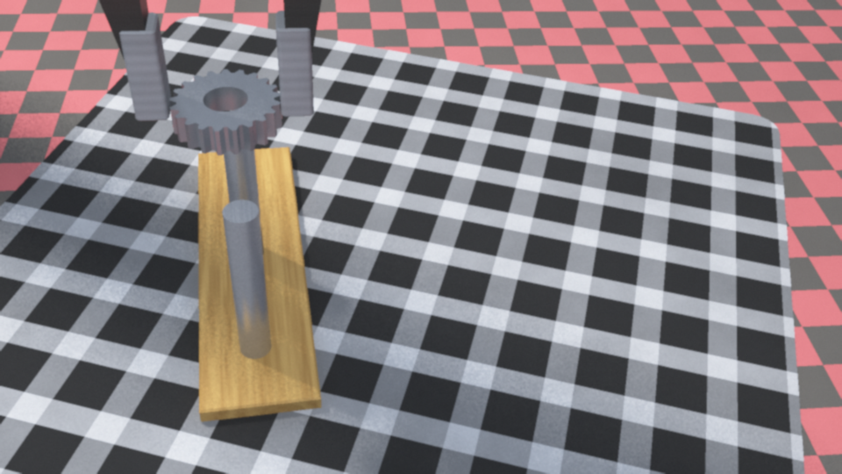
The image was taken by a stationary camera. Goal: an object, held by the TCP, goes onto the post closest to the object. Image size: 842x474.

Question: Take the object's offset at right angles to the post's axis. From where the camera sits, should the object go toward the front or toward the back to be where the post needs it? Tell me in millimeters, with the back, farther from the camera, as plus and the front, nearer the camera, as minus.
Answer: +7.6 mm

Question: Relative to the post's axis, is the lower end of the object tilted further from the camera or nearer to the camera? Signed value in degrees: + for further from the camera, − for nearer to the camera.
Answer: 0

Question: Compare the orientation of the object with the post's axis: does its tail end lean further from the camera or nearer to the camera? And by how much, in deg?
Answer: 0°
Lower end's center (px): (228, 122)
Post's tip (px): (240, 211)
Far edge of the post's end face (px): (239, 199)
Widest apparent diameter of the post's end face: 36 px
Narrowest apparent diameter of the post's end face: 23 px
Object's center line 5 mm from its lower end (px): (226, 107)
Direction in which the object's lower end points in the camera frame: [-0.05, 0.74, 0.67]
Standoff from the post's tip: 37.8 mm
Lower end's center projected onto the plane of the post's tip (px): (240, 228)
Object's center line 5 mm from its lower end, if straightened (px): (226, 107)
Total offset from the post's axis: 7.6 mm
